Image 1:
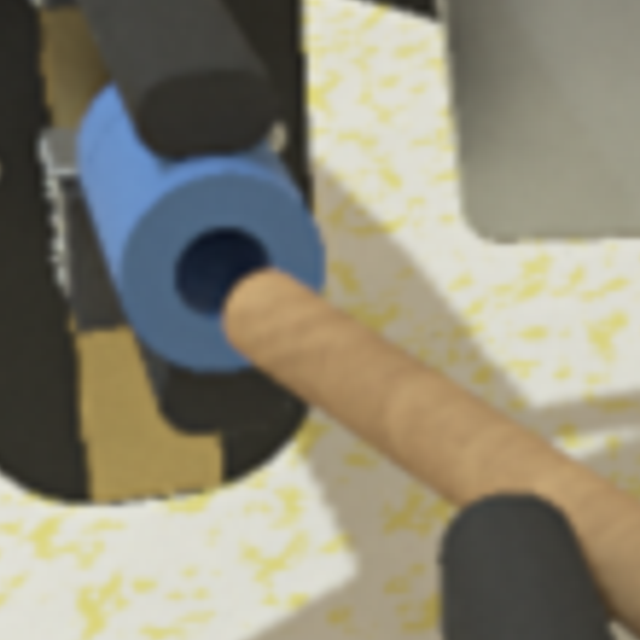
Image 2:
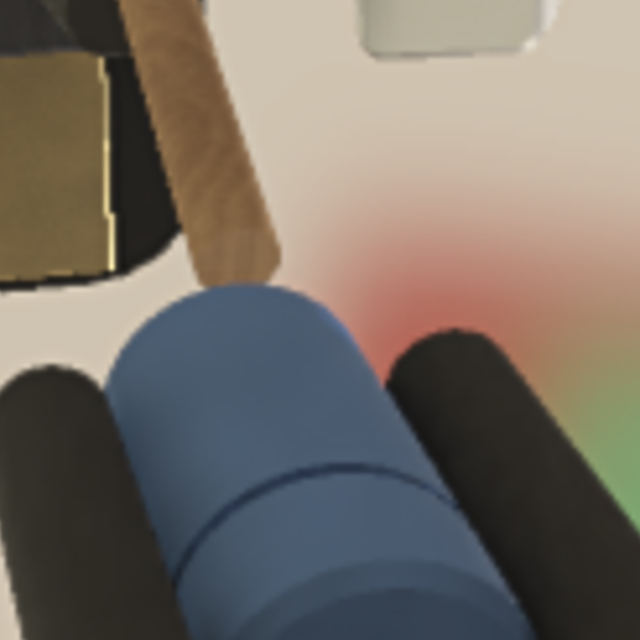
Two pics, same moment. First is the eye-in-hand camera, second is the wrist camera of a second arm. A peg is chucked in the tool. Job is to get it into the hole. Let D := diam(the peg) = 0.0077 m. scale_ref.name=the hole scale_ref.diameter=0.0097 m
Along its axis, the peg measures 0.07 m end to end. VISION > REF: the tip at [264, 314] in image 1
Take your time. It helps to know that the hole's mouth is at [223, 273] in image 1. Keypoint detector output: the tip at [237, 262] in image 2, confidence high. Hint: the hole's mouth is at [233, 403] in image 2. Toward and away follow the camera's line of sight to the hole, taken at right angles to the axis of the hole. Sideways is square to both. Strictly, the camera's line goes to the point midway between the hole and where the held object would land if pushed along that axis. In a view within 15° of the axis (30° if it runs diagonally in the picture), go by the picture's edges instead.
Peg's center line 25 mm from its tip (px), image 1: [419, 419]
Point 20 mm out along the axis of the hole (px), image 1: [261, 356]
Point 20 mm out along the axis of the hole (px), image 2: [180, 289]
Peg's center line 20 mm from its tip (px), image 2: [194, 120]
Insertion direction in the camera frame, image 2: [0.05, 0.44, -0.89]
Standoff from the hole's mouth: 0.0248 m
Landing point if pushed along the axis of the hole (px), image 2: [311, 398]
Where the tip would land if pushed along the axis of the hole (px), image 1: [217, 215]
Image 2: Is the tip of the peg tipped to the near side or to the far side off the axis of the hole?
Far side
